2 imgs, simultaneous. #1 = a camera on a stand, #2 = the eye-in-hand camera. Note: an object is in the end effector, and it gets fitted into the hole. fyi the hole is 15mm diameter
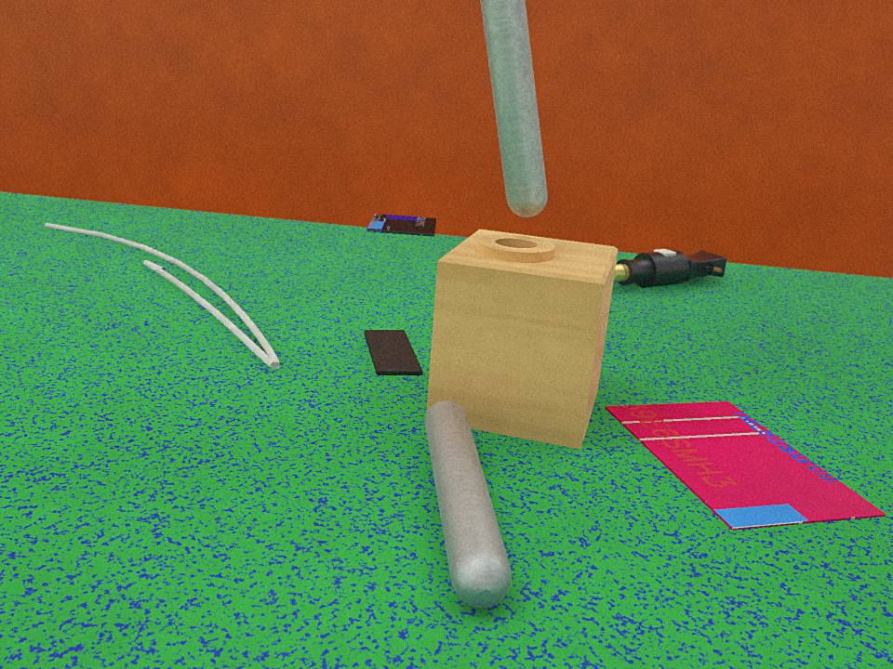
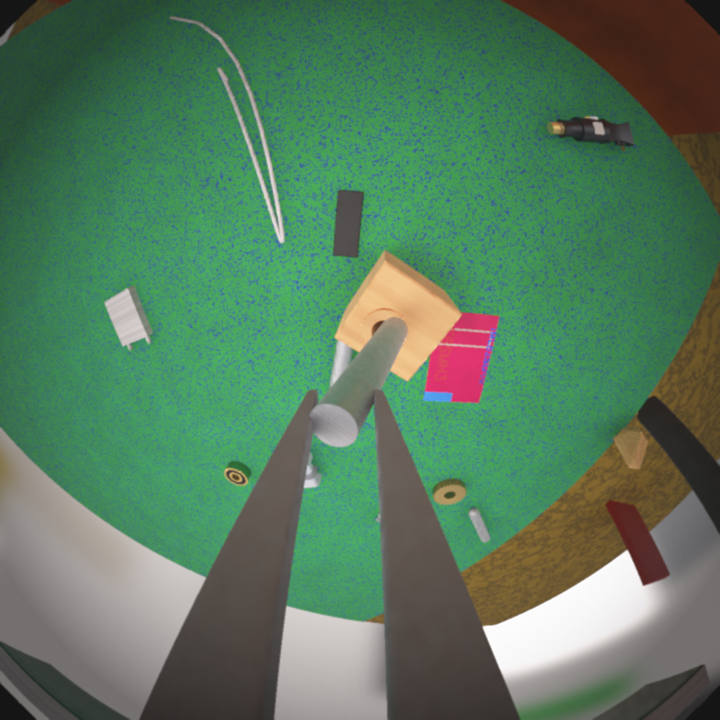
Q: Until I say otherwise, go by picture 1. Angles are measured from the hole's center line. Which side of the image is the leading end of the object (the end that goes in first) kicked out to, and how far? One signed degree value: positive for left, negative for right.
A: -13°
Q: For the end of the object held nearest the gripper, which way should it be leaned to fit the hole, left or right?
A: right
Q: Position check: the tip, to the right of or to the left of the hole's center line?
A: Right
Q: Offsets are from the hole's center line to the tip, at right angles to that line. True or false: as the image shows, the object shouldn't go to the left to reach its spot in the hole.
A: False
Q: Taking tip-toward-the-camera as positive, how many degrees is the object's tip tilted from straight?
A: -2 degrees
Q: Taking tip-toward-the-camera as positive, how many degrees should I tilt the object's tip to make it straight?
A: 2 degrees
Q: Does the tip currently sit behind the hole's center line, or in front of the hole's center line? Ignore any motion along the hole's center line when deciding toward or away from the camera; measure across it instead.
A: Behind
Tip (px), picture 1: [529, 216]
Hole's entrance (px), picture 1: [516, 243]
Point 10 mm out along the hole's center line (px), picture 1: [519, 214]
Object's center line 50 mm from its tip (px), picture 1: [511, 71]
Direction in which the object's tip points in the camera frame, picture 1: [0.15, 0.93, 0.33]
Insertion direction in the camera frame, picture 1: [-0.07, 0.94, 0.32]
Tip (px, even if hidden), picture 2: [396, 326]
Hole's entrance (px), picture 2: [384, 332]
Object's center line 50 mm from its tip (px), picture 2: [373, 362]
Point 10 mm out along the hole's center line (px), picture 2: [384, 339]
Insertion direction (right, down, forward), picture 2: [0.07, -0.46, 0.89]
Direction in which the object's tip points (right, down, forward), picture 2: [0.29, -0.39, 0.88]
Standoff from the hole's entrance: 8.3 mm
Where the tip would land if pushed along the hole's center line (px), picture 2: [396, 321]
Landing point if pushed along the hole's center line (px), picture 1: [527, 239]
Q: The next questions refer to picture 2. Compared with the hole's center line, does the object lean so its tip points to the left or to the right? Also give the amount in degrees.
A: Right, 12°
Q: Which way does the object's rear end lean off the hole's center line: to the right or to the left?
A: Left
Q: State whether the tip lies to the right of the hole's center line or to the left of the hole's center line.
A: Right
